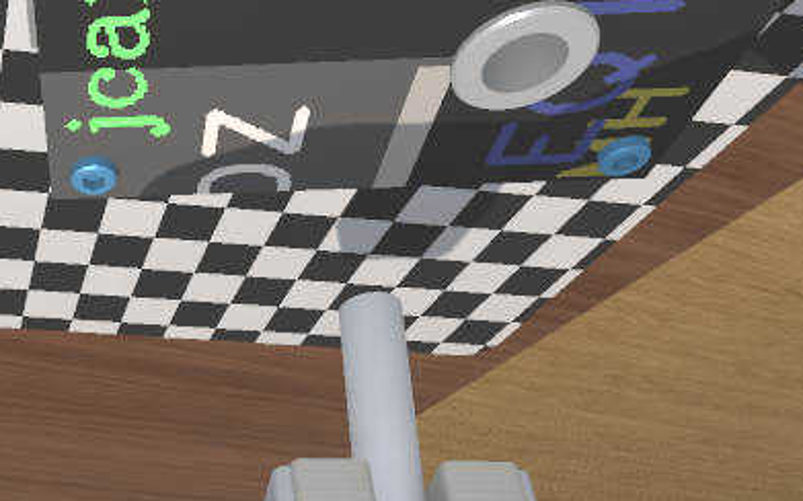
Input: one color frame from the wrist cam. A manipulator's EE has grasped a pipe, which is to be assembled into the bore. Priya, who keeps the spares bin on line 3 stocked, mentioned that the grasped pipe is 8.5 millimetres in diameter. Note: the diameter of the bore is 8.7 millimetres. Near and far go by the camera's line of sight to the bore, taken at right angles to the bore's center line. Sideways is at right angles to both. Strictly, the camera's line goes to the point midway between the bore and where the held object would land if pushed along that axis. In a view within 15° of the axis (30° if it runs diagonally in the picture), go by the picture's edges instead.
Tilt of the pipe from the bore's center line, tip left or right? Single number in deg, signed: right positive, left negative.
+1

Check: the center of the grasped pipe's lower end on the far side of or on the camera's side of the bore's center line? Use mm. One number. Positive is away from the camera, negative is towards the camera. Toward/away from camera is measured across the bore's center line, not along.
+30.7

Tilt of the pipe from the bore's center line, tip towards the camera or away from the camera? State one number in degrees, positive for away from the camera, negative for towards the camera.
+4

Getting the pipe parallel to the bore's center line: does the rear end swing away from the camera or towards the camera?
away
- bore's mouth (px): (524, 64)
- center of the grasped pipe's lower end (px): (369, 309)
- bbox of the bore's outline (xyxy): [481, 33, 568, 92]
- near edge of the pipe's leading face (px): (365, 293)
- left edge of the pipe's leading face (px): (339, 315)
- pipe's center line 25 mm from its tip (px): (387, 473)
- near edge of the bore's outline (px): (523, 35)
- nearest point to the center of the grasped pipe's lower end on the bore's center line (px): (537, 127)
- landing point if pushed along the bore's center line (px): (363, 257)
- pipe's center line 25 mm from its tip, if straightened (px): (392, 477)
